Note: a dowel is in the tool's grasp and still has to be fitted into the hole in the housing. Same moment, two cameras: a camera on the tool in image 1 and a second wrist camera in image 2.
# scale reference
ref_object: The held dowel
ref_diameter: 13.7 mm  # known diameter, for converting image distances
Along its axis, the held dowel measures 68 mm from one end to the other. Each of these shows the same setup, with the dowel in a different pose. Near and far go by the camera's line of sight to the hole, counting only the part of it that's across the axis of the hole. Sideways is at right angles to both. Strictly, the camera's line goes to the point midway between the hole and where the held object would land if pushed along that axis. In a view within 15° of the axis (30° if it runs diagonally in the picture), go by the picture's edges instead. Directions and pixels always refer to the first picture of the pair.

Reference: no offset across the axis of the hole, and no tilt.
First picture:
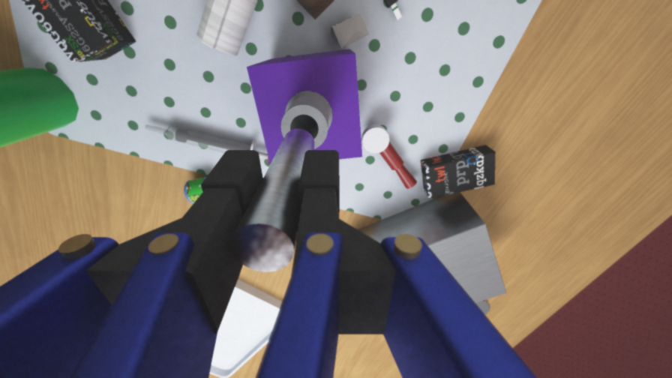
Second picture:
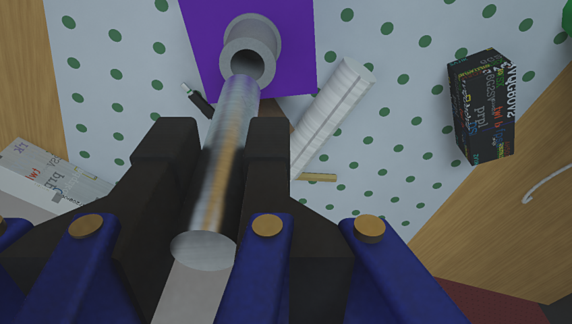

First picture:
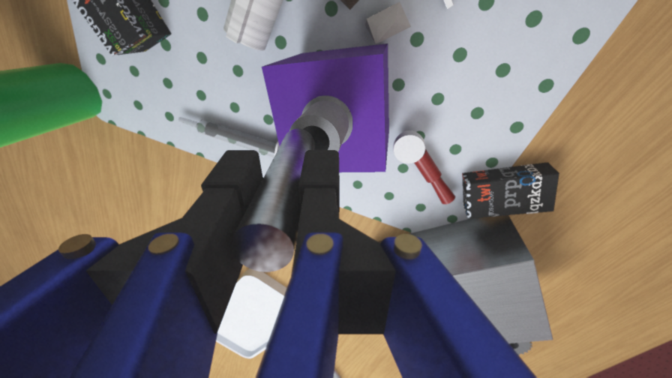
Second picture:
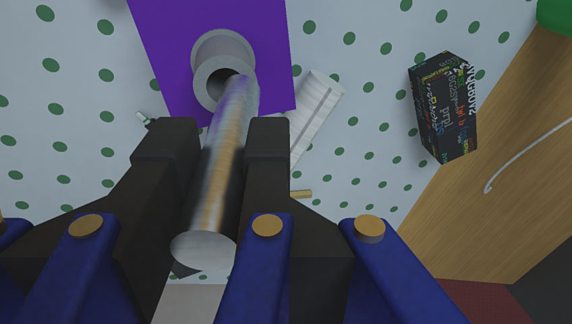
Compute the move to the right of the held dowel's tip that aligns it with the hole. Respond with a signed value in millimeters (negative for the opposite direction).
5.3

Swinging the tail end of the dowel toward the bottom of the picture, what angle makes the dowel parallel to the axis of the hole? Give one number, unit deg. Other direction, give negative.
3

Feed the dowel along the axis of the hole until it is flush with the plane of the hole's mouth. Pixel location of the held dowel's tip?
(302, 139)

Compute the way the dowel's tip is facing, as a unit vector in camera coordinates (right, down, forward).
[0.00, -0.48, 0.88]

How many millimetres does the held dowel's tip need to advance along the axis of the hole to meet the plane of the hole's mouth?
4.9 mm
